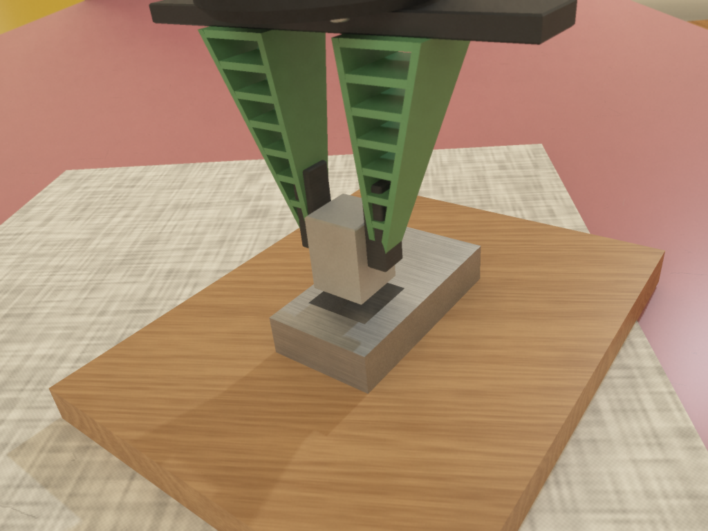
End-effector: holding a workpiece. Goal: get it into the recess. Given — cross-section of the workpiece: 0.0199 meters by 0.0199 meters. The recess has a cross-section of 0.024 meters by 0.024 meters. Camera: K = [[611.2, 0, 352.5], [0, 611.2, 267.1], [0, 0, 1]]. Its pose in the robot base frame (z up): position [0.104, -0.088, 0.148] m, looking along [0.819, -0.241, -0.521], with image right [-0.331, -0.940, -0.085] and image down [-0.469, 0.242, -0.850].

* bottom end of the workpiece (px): (355, 282)
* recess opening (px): (356, 295)
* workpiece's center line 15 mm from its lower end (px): (351, 244)
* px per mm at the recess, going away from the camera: 1.6
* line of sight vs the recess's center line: 56.0°
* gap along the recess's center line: 5.1 mm
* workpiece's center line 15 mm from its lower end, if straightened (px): (351, 244)
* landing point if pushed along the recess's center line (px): (356, 295)
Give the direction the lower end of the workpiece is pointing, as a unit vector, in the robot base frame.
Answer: [0.00, 0.00, -1.00]
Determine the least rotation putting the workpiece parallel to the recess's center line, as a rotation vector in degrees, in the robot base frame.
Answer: [0, 0, 0]
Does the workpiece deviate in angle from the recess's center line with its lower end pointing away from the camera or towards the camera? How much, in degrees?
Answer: 0.1° away
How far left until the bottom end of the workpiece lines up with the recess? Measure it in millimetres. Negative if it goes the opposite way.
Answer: -0.1
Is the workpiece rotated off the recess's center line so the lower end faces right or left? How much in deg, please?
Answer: 0.2° left
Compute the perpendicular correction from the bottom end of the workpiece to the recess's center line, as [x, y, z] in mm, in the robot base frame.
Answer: [-0.3, 0.0, 0.0]
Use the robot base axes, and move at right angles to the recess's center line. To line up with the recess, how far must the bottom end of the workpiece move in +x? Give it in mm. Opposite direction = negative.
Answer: -0.3
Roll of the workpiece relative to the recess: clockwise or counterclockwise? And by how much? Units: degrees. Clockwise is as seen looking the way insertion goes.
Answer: 0.0°
